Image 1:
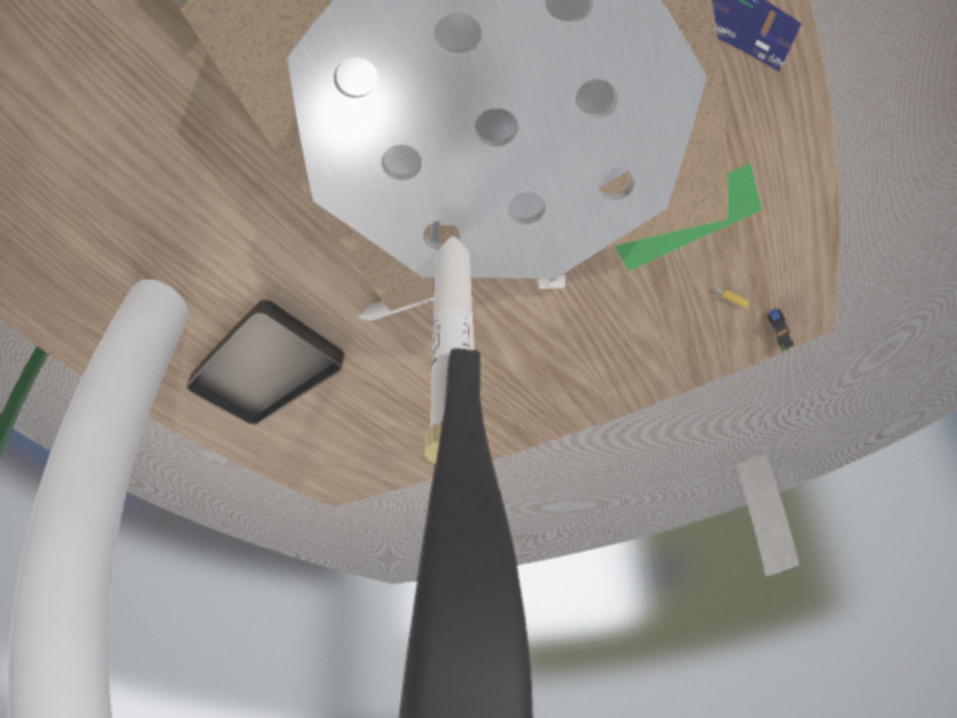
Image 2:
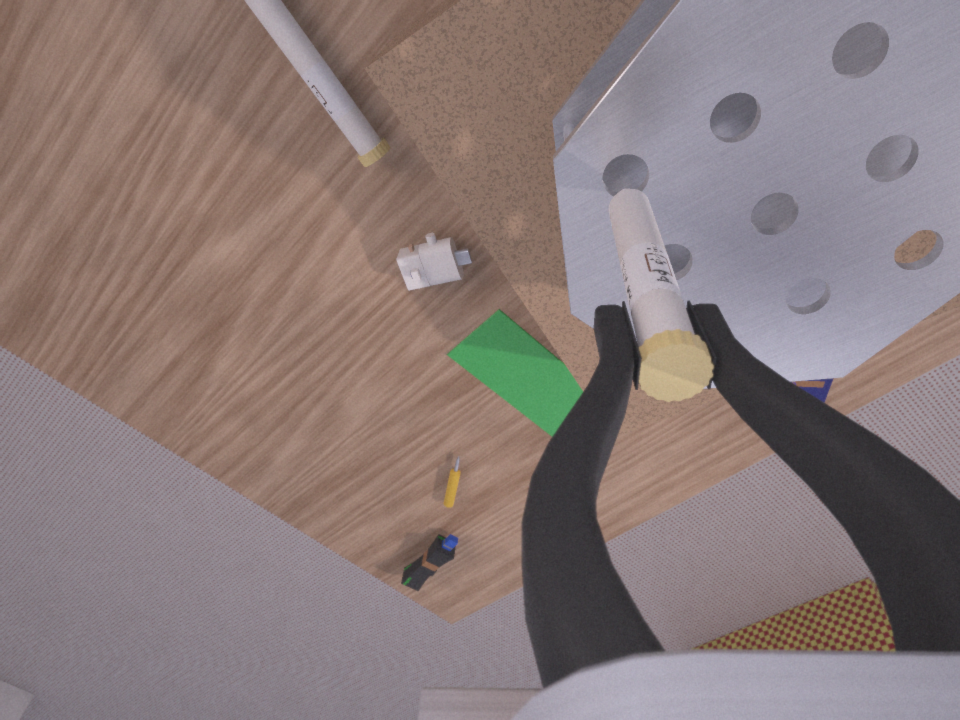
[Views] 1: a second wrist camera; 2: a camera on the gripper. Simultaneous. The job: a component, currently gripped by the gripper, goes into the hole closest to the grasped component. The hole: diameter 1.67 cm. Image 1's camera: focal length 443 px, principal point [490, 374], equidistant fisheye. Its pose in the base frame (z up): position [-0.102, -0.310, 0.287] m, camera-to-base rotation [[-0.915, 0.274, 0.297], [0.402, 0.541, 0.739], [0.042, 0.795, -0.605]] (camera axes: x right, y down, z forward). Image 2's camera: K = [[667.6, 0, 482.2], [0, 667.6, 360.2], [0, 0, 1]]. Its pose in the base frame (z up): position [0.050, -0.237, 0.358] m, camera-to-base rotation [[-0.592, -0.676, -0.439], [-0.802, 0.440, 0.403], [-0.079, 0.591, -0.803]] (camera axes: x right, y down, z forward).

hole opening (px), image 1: [441, 235]
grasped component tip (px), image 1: [453, 239]
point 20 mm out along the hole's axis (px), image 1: [439, 263]
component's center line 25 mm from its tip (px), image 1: [452, 274]
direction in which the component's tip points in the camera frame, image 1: [-0.06, -0.78, 0.62]
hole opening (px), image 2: [625, 176]
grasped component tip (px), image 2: [624, 193]
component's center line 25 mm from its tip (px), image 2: [633, 223]
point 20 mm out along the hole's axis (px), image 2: [631, 198]
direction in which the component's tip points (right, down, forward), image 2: [0.06, -0.60, 0.79]
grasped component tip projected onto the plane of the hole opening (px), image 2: [624, 191]
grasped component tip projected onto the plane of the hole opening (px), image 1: [453, 237]
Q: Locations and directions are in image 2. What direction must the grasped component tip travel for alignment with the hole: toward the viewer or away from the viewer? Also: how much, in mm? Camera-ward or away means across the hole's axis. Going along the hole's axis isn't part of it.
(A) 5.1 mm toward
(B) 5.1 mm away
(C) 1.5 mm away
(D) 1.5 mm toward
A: A
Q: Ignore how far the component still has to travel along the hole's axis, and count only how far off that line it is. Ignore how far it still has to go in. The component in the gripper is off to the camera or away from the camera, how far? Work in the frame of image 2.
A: Away from the camera, 5.1 mm.
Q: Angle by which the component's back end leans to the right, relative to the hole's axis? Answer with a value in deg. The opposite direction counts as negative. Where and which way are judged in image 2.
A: +1
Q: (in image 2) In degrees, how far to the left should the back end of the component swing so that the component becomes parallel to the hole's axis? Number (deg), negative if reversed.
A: +1
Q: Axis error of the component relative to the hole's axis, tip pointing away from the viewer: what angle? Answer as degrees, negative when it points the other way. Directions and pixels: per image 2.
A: -1
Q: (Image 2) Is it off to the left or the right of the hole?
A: left
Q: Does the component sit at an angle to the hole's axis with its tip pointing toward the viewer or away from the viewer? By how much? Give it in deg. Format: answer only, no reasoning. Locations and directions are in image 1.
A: 1 degree away
